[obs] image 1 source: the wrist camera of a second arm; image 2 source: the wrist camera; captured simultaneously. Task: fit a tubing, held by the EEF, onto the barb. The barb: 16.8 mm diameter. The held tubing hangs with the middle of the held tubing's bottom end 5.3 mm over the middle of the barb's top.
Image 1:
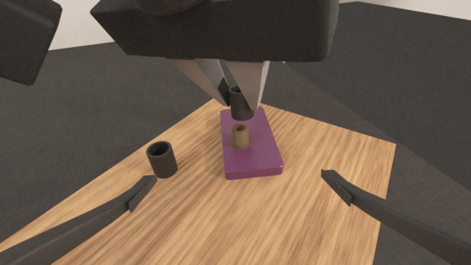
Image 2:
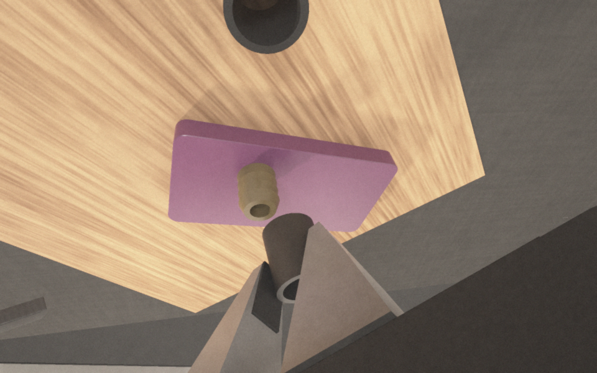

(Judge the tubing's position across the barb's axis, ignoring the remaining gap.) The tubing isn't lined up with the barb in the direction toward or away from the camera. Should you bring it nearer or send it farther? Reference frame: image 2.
Nearer
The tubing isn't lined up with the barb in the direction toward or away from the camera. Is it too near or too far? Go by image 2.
Too far
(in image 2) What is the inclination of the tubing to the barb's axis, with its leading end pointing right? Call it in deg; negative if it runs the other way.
-6.0
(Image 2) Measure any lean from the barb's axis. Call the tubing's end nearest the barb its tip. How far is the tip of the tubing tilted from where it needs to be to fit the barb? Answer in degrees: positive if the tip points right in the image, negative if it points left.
-6.0°
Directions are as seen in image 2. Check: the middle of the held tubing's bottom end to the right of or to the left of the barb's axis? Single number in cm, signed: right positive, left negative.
0.99
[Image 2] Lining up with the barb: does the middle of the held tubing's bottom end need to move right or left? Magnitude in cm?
left, 0.99 cm
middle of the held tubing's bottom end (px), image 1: [242, 115]
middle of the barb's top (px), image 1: [239, 127]
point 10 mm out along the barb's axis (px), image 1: [239, 119]
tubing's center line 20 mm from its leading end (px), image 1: [241, 95]
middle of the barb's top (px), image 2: [260, 210]
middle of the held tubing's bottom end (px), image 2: [287, 229]
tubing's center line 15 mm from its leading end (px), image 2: [297, 260]
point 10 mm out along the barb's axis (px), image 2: [262, 230]
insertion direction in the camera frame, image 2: [-0.17, -0.72, 0.67]
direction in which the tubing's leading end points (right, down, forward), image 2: [-0.27, -0.71, 0.65]
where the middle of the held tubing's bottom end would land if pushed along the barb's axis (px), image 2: [286, 219]
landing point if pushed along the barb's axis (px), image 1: [242, 119]
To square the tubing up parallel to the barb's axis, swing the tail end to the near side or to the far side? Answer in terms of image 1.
near side
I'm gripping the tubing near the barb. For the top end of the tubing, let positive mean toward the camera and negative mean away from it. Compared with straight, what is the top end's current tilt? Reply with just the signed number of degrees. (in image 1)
-5.6
